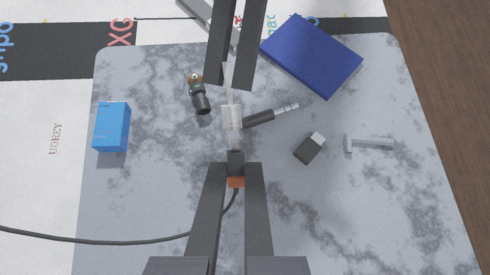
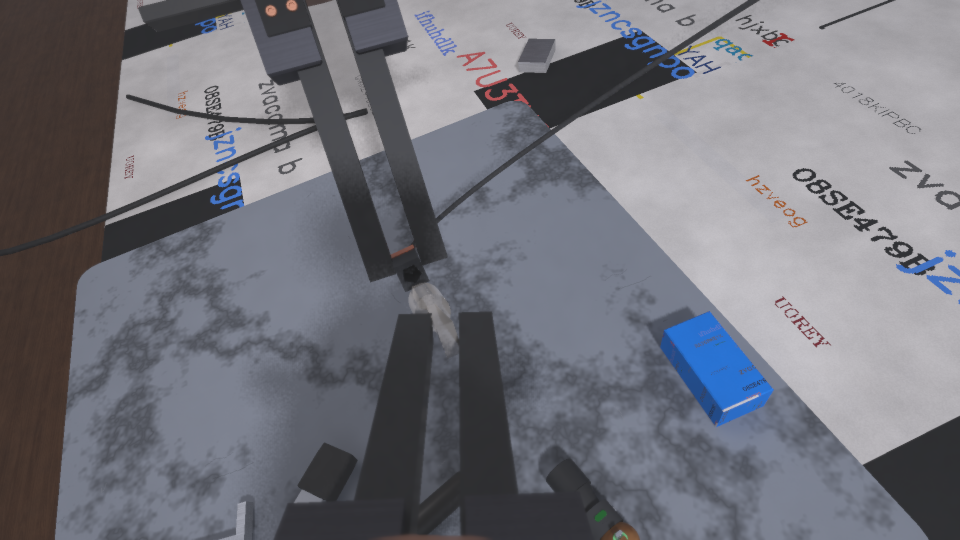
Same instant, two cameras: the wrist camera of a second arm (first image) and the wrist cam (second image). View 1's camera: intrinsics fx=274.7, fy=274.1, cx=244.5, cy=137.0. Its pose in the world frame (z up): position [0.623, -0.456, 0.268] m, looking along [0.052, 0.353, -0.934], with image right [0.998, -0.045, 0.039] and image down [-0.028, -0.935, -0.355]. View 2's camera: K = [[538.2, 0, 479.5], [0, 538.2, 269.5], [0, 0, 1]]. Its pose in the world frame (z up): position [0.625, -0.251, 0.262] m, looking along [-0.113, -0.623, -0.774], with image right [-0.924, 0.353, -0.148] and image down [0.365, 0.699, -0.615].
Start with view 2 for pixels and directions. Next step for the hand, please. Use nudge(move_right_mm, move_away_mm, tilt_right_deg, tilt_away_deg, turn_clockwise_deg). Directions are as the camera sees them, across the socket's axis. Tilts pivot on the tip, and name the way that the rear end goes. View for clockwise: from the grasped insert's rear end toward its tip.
nudge(-0.5, -7.6, -3, 1, -5)
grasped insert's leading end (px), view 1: (234, 148)
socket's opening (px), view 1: (235, 151)
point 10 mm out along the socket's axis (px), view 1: (234, 136)
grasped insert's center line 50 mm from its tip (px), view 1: (227, 75)
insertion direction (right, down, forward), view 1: [0.02, 0.98, 0.19]
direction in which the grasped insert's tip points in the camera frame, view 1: [0.08, 0.97, 0.21]
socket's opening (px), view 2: (411, 274)
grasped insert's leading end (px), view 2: (419, 290)
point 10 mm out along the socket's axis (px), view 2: (414, 281)
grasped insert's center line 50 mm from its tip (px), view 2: (444, 331)
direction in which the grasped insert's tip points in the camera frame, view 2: [-0.27, -0.23, 0.93]
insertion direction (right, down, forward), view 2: [-0.22, -0.27, 0.94]
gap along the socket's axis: 0.3 mm
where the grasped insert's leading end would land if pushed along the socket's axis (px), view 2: (419, 290)
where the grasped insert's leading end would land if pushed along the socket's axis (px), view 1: (234, 148)
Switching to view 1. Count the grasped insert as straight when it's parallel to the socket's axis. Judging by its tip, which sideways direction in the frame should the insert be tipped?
Left
